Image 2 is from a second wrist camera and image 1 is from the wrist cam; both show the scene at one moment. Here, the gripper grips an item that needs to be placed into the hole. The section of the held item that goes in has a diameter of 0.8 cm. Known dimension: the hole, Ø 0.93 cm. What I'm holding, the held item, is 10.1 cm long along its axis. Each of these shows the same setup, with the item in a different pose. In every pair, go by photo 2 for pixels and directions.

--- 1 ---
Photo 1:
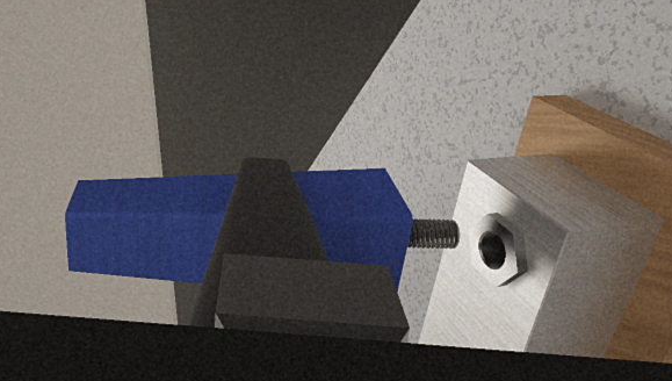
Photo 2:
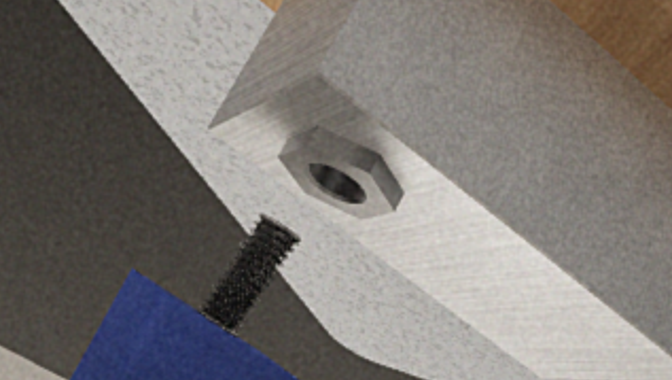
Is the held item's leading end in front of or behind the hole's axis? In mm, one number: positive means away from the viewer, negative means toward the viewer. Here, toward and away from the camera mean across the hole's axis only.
5.2
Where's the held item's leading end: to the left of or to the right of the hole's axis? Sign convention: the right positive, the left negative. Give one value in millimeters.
-3.9
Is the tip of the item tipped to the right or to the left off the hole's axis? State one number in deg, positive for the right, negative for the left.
4
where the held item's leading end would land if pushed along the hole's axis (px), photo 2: (305, 183)

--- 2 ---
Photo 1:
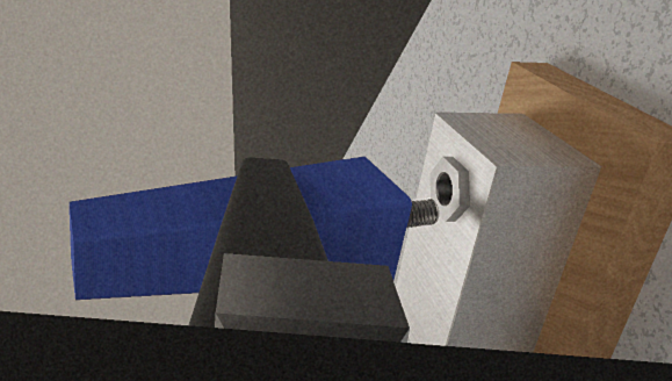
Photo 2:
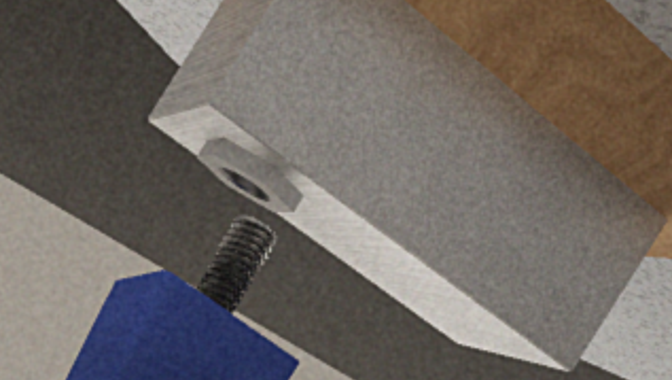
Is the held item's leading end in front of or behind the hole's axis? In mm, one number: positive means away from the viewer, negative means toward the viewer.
-4.4
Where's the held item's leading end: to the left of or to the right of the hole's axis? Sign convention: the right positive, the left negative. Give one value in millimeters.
5.6
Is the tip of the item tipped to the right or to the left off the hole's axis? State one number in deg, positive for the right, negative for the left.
-2
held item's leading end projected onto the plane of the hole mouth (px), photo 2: (275, 198)

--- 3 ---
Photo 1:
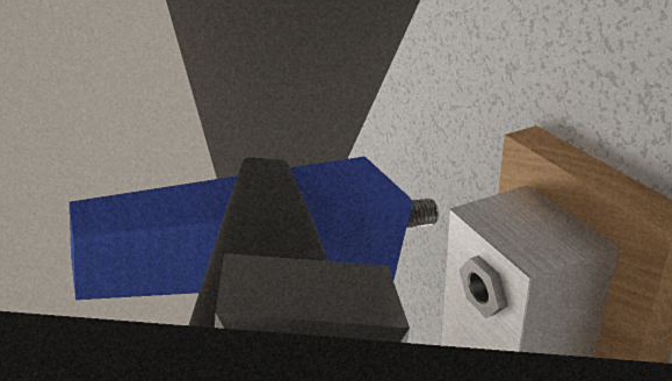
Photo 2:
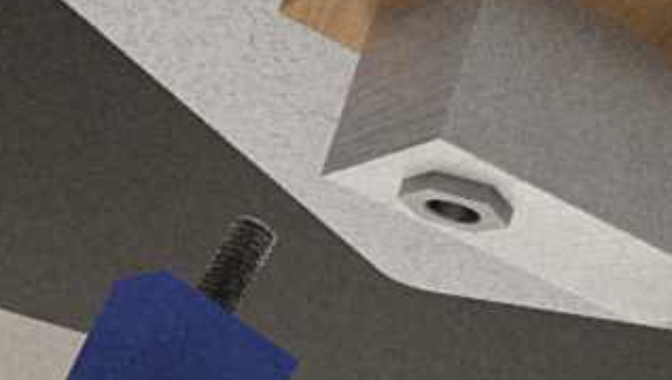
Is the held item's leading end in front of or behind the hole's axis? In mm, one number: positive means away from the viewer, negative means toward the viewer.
-10.1
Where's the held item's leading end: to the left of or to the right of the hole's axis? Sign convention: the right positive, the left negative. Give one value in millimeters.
-30.2
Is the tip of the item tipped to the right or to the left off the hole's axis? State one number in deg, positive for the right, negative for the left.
11
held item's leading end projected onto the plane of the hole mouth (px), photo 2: (285, 142)

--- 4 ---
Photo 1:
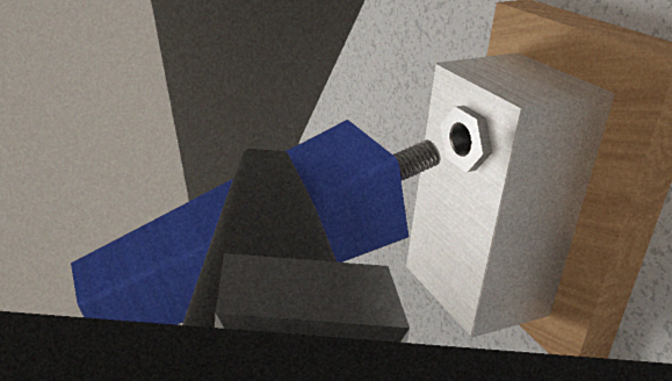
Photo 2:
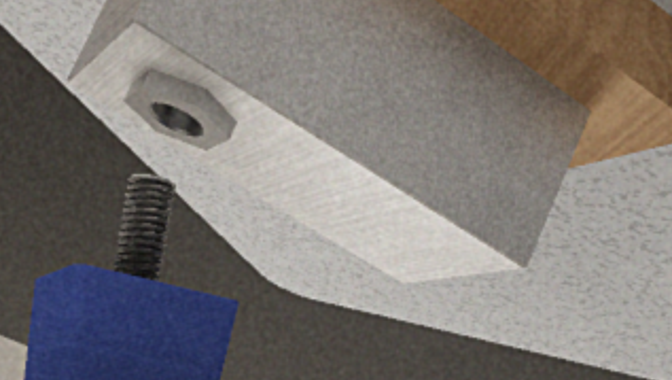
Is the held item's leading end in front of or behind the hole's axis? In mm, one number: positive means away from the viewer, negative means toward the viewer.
-4.4
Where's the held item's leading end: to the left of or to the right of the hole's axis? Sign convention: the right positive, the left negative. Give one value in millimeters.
0.9
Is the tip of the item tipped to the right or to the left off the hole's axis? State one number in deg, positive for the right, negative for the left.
-15
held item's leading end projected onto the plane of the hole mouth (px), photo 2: (184, 113)

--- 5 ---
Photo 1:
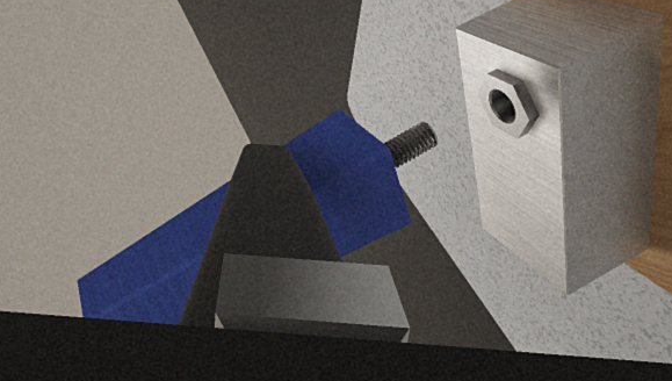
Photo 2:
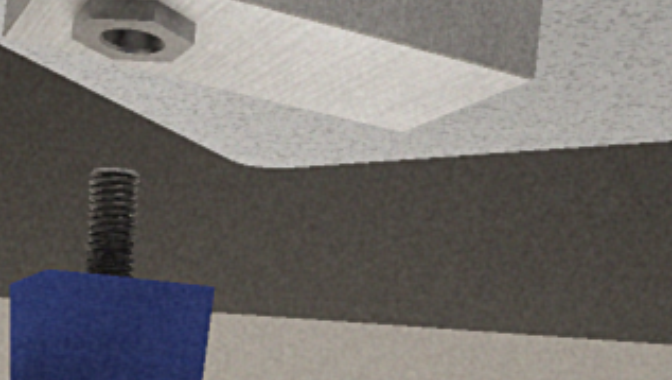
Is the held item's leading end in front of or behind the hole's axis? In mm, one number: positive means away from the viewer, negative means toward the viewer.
5.8
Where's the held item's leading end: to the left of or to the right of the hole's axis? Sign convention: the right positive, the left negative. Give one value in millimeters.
-0.2
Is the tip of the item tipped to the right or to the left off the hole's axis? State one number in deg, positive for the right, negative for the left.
-3
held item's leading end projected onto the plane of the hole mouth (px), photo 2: (129, 54)
